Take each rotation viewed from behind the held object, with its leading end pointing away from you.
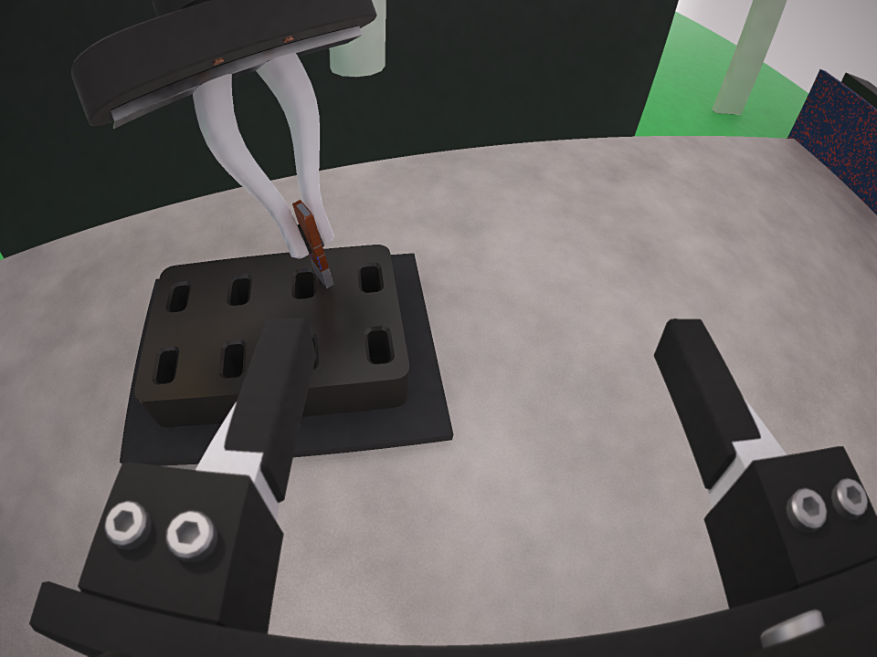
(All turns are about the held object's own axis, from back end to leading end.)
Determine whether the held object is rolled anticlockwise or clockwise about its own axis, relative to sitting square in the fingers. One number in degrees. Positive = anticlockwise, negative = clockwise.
-8
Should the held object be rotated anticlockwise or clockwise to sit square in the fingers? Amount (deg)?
anticlockwise, 8 degrees
